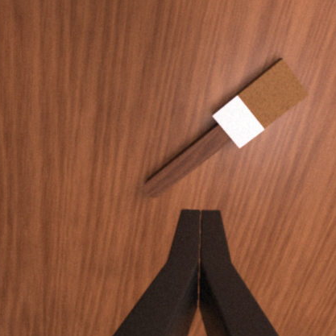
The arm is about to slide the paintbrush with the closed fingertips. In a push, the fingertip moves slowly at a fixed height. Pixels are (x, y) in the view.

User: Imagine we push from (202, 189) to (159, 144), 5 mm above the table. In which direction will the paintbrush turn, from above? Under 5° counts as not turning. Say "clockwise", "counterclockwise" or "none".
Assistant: clockwise
